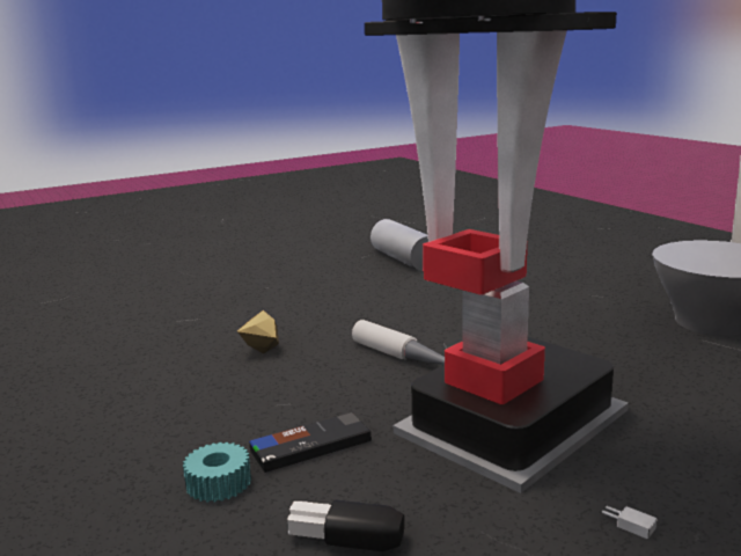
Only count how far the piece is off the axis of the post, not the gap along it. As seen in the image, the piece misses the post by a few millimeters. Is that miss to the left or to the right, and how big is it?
To the left, 9 mm
